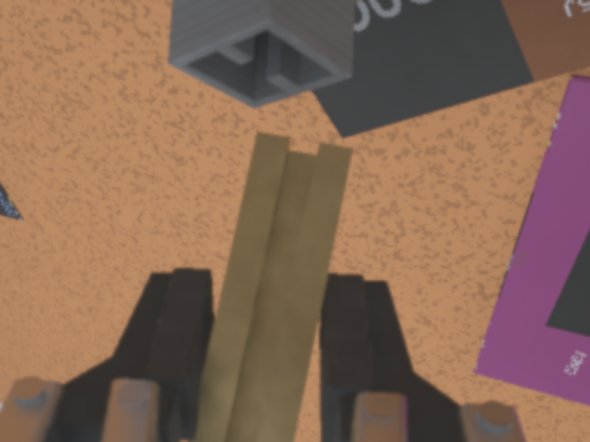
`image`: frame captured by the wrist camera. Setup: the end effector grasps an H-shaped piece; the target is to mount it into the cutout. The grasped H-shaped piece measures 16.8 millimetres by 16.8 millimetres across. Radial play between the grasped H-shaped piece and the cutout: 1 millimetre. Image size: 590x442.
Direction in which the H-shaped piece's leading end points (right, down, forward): [0.21, -0.97, 0.14]
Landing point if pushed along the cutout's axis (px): (306, 90)
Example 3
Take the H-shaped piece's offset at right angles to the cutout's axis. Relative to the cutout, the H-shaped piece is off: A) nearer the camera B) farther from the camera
B
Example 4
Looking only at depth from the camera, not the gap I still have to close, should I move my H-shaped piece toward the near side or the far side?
Toward the near side.
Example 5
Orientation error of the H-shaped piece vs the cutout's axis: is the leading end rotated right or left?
Right
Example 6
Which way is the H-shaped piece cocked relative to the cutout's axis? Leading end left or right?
Right
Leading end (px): (303, 157)
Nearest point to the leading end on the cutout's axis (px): (256, 142)
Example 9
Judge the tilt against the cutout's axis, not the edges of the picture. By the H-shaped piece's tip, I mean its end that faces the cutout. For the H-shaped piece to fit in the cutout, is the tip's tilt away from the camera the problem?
Yes
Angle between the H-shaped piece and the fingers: 43 deg
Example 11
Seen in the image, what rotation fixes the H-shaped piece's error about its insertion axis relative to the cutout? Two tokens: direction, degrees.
anticlockwise 38
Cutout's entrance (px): (260, 72)
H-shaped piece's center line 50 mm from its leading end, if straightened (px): (291, 433)
